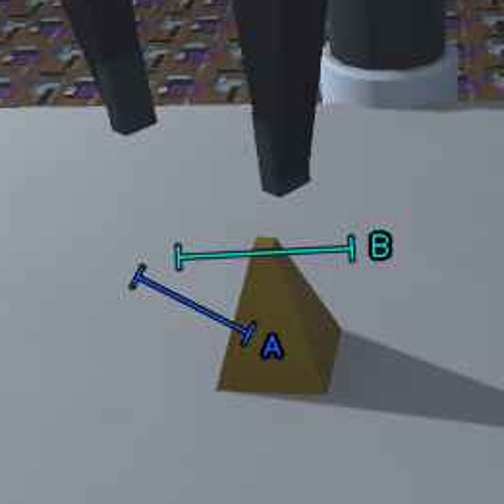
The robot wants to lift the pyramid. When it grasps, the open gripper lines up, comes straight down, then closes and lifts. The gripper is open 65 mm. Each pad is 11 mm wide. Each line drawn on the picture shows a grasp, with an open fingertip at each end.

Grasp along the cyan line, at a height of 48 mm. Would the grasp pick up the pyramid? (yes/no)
yes
